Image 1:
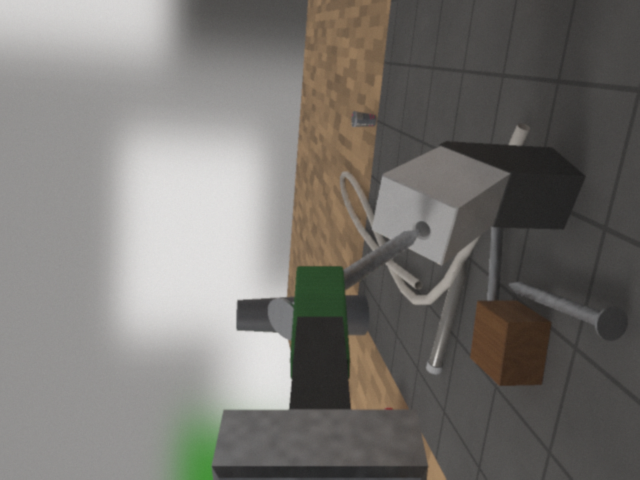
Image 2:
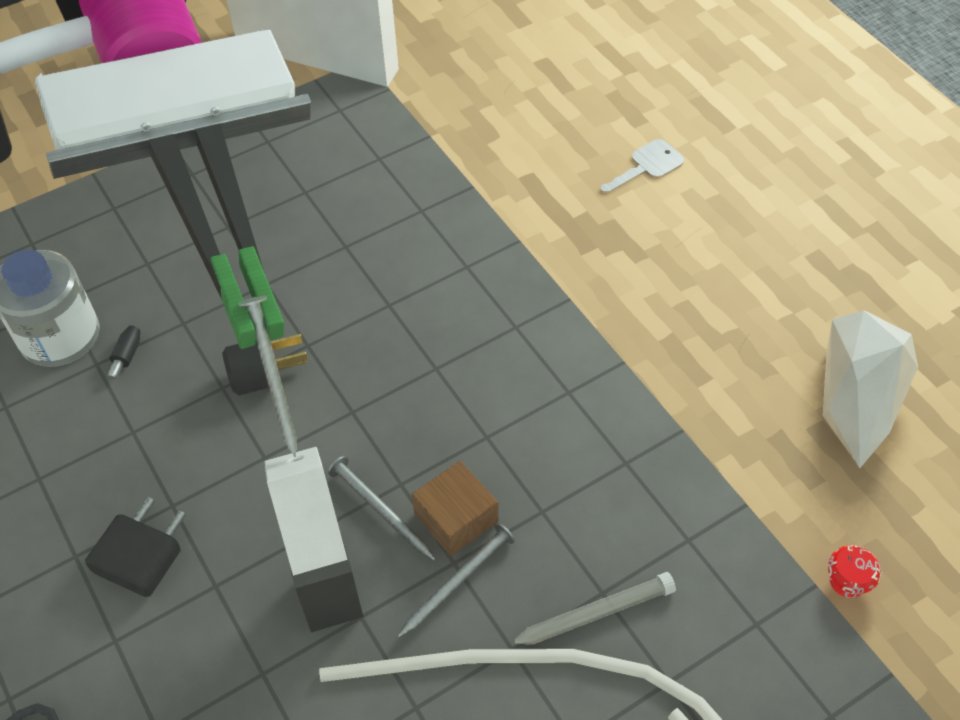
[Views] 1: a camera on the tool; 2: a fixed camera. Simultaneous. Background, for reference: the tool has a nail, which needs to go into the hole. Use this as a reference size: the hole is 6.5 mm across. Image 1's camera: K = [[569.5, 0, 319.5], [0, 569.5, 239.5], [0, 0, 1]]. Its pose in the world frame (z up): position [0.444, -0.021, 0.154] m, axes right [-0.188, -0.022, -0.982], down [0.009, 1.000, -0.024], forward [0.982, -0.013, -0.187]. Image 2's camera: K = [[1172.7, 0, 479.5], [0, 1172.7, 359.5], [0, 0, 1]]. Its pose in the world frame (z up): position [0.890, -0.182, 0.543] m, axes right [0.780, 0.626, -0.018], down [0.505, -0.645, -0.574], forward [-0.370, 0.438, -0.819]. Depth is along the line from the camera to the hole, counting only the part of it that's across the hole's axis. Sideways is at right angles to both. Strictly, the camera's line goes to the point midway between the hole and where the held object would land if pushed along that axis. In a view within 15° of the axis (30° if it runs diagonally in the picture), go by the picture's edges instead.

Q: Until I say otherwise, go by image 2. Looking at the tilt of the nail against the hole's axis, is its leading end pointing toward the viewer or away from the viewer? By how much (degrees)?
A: 0.0°
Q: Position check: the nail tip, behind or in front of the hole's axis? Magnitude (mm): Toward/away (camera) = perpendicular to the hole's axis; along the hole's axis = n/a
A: in front, 0.2 mm
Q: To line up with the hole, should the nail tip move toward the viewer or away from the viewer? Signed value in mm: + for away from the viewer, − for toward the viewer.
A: 0.2
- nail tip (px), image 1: (419, 230)
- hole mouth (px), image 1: (421, 229)
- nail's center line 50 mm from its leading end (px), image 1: (338, 284)
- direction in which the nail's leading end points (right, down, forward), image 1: [0.63, -0.35, 0.69]
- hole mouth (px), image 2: (295, 459)
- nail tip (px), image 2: (295, 456)
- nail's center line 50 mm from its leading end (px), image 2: (266, 353)
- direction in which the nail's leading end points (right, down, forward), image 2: [0.22, 0.95, 0.24]
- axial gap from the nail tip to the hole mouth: 1.1 mm
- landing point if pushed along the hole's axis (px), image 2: (295, 459)
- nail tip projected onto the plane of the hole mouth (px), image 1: (421, 229)
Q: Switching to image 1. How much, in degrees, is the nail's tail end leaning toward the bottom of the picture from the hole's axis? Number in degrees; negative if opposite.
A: 0.0
